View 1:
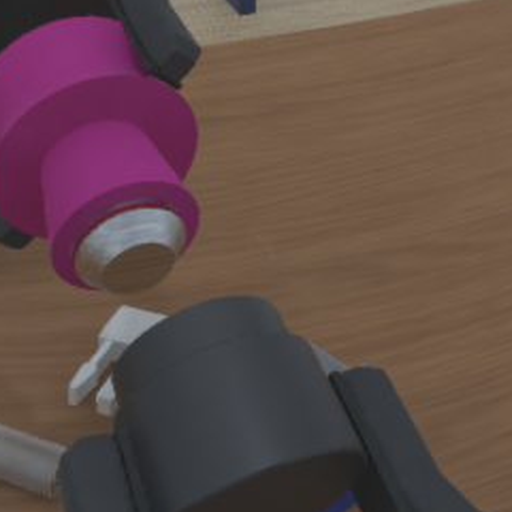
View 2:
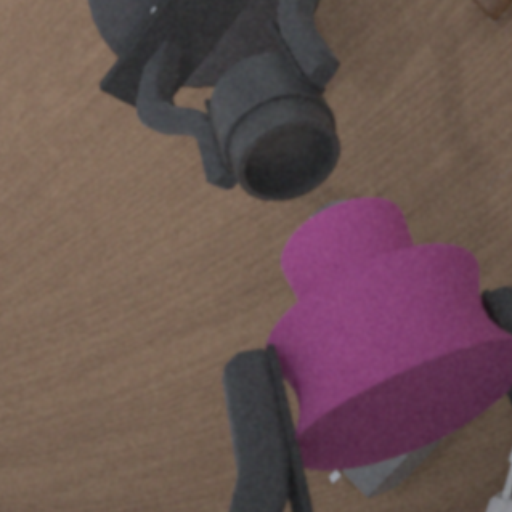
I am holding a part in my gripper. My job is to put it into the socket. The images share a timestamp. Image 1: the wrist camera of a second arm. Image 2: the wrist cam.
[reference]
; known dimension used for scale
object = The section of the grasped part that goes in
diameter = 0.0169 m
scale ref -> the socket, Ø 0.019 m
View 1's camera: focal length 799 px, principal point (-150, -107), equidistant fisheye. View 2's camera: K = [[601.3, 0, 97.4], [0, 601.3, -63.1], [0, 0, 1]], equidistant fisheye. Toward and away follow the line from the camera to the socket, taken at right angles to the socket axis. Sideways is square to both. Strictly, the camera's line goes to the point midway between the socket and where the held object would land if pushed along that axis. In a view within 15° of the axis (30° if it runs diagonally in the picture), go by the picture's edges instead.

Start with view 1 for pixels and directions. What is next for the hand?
Move the part 3.1 mm to the right and 1.9 mm toward the viewer. Then guide it straight in.
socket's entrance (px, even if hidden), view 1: (196, 352)
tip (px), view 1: (138, 269)
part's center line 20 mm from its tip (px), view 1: (102, 179)
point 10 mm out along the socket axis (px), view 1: (173, 294)
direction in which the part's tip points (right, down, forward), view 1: [0.01, 0.36, -0.93]
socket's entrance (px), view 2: (289, 163)
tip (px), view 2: (333, 221)
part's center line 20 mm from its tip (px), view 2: (370, 305)
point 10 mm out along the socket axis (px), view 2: (303, 196)
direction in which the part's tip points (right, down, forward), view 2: [0.00, -0.32, 0.95]
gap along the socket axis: 17.9 mm
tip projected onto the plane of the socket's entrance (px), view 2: (306, 160)
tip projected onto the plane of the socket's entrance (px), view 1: (176, 368)
